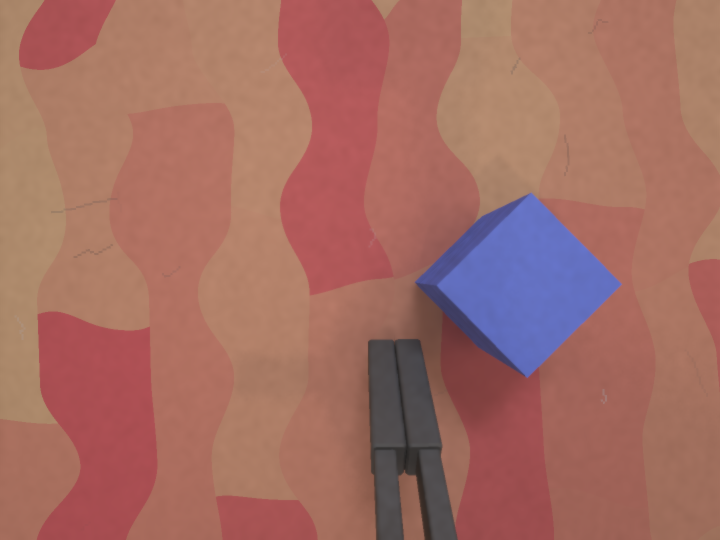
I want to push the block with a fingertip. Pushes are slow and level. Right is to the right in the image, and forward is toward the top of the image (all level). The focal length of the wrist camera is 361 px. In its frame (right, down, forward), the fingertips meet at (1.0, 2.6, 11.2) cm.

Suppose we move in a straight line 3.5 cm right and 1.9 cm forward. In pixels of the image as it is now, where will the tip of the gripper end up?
(507, 293)

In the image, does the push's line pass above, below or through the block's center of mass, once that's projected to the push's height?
Below it

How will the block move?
It slides, and turns counterclockwise by about 45° (seen from above).
